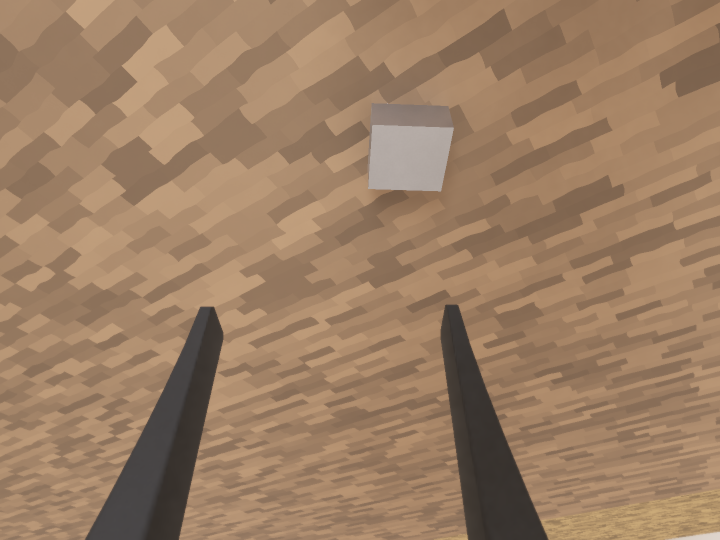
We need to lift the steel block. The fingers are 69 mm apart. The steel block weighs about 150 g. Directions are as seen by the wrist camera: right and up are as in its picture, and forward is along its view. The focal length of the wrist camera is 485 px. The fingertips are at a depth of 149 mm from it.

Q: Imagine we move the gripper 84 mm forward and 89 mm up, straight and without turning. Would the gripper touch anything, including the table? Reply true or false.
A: true

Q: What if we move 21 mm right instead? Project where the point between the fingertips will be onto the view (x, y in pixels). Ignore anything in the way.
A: [398, 319]

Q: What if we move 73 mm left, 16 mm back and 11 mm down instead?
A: [60, 363]

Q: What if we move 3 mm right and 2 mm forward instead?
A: [340, 318]

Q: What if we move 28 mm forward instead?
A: [335, 311]
